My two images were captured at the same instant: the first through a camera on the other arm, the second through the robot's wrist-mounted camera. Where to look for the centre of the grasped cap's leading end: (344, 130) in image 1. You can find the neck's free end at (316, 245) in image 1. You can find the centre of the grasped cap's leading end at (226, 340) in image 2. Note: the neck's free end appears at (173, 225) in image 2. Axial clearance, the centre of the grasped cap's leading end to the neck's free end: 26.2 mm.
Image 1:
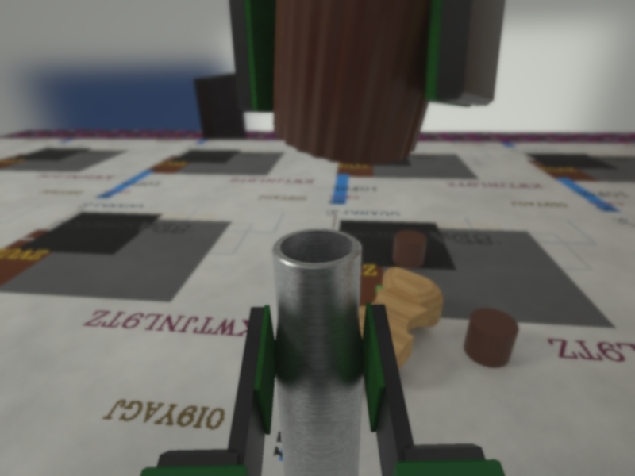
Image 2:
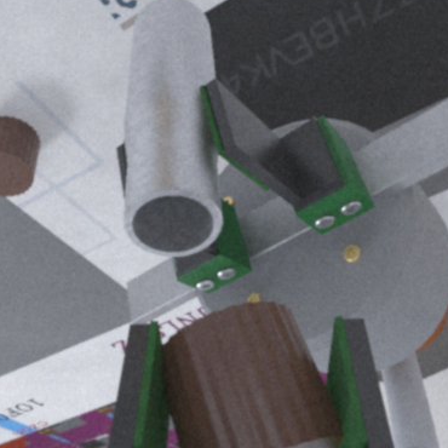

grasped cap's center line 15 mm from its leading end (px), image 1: (360, 35)
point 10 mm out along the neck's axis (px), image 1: (315, 203)
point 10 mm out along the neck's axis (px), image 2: (173, 262)
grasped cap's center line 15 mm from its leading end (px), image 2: (255, 422)
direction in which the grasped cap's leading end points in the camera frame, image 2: [-0.32, -0.77, 0.55]
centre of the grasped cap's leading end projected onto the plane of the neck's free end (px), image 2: (217, 233)
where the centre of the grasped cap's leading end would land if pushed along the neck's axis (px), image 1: (343, 261)
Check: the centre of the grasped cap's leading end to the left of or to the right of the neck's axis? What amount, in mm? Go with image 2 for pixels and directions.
right, 9.0 mm
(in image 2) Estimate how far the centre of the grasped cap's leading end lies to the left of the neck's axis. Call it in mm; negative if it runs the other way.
-9.0
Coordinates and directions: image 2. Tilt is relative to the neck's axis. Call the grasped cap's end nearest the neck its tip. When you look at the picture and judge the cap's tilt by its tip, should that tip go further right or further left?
The tip should go further right.
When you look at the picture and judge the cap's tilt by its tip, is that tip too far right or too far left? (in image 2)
The tip is too far left.
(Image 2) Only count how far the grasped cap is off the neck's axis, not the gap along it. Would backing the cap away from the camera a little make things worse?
Yes
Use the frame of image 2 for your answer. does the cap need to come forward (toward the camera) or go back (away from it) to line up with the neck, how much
forward, 2.9 mm
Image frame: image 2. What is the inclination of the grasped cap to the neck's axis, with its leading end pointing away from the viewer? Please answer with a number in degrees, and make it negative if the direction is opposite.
-7.9
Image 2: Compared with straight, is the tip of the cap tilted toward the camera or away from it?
The tip is tilted 7.9° toward the camera.
